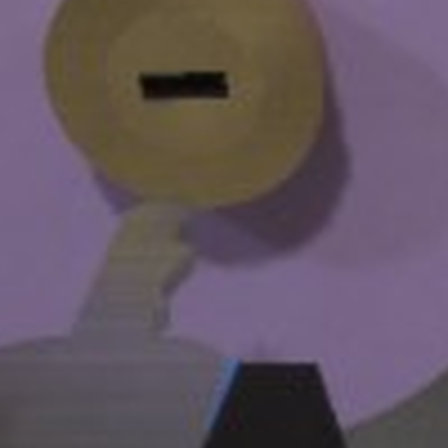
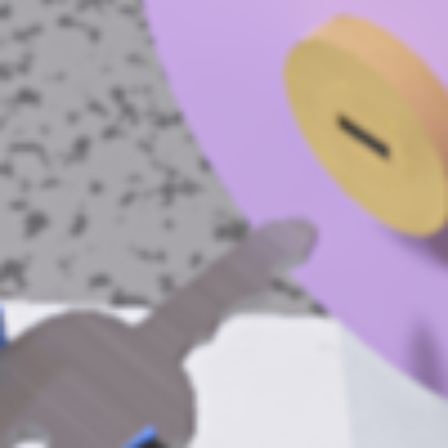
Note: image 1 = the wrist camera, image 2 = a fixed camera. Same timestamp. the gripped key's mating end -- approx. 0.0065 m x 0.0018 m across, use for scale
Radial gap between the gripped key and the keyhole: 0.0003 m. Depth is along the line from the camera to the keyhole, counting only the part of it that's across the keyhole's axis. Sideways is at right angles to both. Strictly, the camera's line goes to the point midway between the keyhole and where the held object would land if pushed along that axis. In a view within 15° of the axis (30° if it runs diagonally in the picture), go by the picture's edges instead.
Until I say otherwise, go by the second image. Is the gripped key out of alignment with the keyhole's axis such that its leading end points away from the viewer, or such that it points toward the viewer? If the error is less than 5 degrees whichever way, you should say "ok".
ok

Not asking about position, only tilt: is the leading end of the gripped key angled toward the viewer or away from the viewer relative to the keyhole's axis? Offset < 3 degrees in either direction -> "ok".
ok

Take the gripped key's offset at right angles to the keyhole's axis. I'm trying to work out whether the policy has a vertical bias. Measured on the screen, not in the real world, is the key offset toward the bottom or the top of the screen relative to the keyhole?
Bottom

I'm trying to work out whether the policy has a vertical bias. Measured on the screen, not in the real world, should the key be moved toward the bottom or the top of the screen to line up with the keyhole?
Top

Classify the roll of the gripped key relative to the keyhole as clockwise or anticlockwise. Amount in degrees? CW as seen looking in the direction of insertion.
2 degrees clockwise

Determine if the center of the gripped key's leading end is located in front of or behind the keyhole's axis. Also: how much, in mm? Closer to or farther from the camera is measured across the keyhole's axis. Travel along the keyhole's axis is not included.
6 mm behind

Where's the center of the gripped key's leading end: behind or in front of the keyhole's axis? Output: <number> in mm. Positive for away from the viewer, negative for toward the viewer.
+6

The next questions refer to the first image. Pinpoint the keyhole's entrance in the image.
(184, 85)

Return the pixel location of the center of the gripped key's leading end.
(175, 205)

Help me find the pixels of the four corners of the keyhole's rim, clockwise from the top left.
(138, 74), (225, 71), (229, 97), (143, 100)

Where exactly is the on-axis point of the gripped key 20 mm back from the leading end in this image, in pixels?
(117, 346)

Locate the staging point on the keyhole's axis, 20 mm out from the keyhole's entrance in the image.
(130, 205)

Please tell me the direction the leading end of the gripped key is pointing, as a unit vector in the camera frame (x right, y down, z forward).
[0.00, -0.57, 0.82]

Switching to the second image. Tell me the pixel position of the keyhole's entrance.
(364, 137)

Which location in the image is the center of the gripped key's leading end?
(311, 227)

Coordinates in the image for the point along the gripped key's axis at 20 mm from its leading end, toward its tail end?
(161, 346)

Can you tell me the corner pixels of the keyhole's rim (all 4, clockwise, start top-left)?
(338, 111), (389, 146), (391, 163), (339, 128)

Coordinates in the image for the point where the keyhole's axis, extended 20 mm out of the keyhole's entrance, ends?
(216, 254)

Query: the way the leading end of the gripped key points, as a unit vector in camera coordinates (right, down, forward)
[0.73, -0.48, 0.49]

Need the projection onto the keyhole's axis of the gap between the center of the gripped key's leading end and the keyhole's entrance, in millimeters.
8

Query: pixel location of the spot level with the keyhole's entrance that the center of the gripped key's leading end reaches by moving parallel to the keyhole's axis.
(366, 183)

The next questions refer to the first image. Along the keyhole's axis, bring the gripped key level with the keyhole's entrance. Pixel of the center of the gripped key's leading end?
(193, 160)
